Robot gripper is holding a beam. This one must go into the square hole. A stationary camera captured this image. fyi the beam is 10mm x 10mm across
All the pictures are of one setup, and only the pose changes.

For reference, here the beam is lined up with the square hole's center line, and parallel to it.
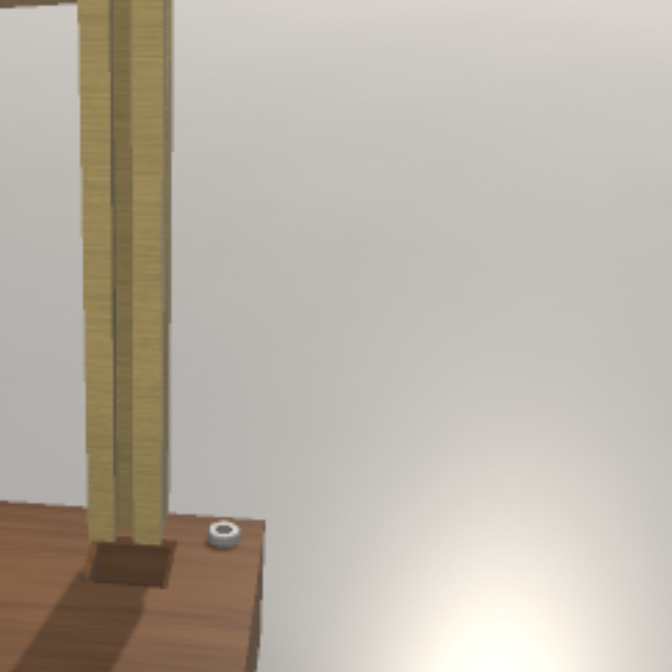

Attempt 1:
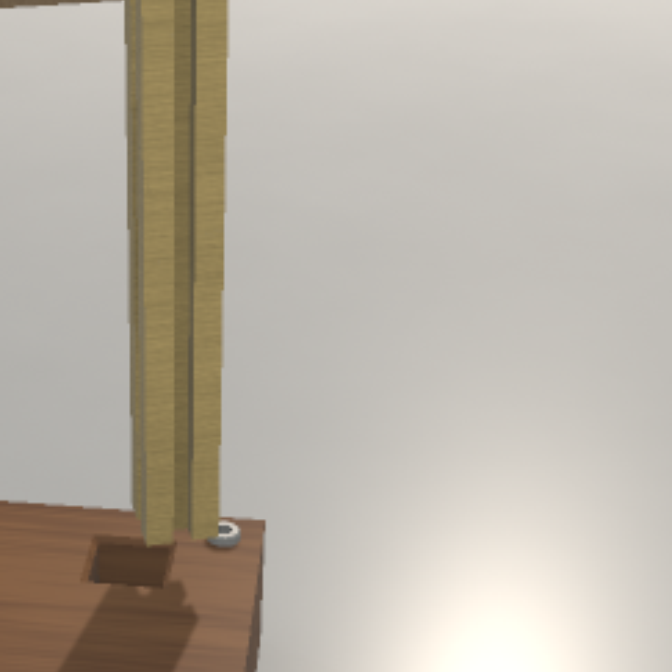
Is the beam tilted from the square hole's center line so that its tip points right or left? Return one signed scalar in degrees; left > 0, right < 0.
0

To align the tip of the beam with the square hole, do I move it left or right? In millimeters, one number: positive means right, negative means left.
-6.3

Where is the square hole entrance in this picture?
(129, 560)

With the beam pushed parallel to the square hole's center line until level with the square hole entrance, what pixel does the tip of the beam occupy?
(174, 565)

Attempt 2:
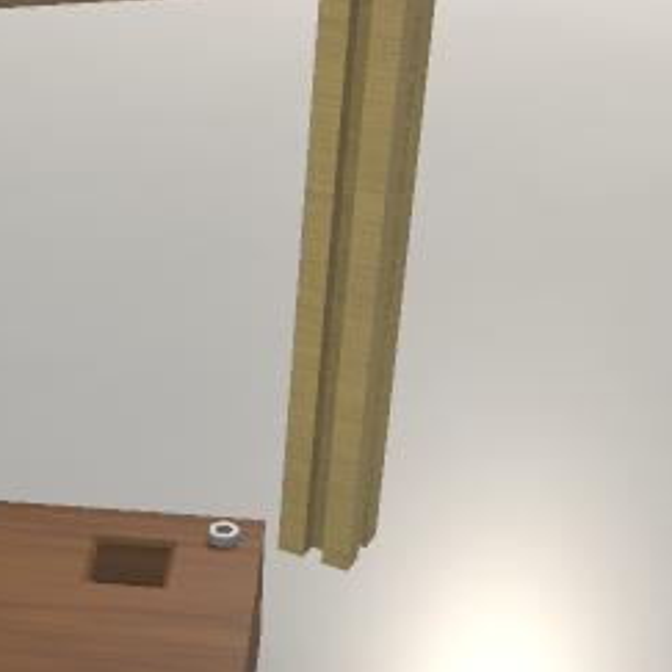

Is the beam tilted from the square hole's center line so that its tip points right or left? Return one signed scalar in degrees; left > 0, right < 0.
1

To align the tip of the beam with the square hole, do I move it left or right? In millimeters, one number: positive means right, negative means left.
-27.0

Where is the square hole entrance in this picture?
(129, 560)

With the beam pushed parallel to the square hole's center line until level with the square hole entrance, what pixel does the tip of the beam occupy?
(324, 583)

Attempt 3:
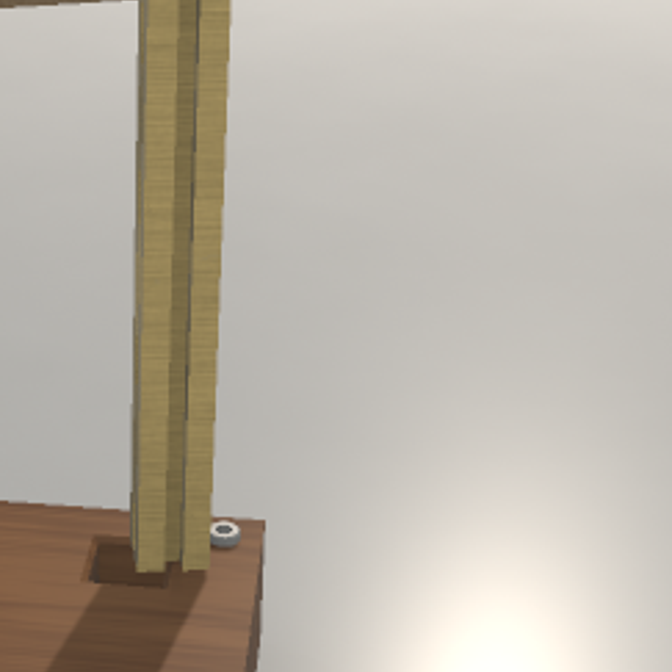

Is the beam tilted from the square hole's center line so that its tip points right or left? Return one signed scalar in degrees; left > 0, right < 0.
1

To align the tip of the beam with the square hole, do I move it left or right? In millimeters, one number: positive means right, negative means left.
-5.6

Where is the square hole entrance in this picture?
(129, 560)

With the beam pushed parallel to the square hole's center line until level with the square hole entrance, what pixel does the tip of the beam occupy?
(168, 556)

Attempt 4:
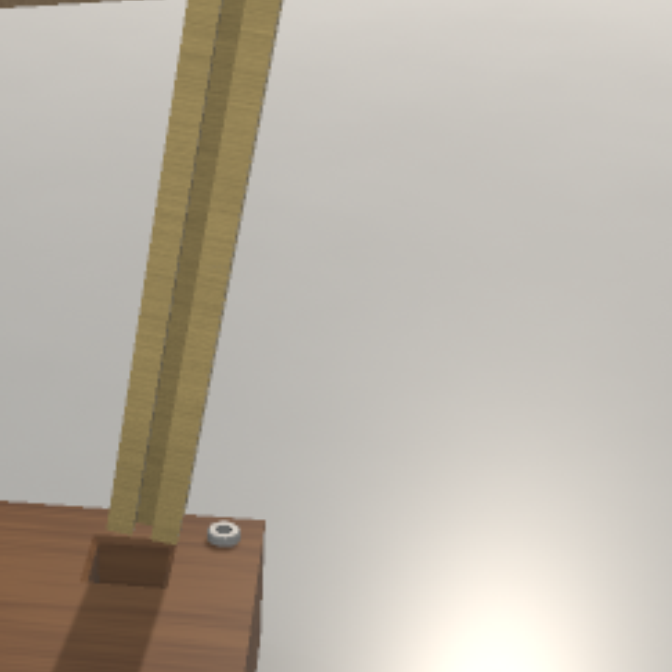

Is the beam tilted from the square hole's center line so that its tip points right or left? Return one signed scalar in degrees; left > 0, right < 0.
7

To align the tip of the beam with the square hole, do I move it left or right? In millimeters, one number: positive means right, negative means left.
-2.6

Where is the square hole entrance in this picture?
(129, 560)

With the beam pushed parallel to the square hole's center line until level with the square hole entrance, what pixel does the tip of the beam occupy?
(147, 550)

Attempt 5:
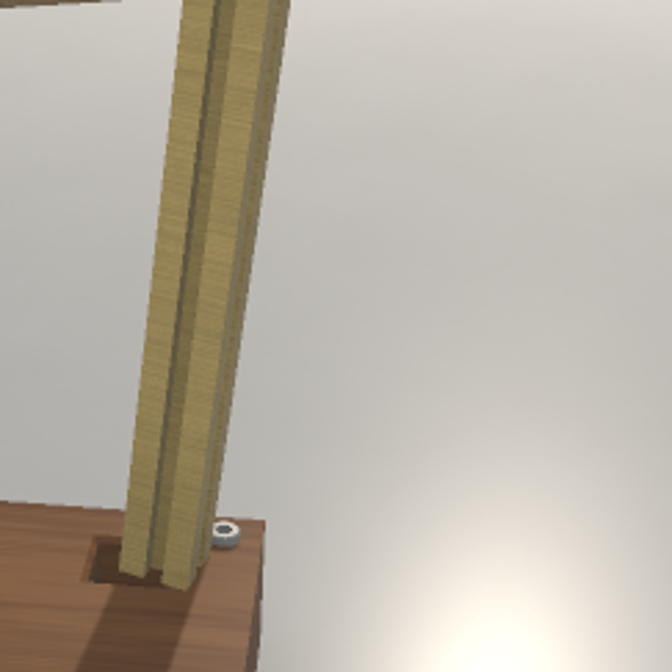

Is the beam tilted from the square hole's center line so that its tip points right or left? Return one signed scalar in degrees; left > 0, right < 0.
6

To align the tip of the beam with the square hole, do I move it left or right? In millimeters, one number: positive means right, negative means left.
-5.0

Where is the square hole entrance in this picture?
(129, 560)

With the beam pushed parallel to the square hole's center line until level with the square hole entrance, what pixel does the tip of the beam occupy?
(164, 565)
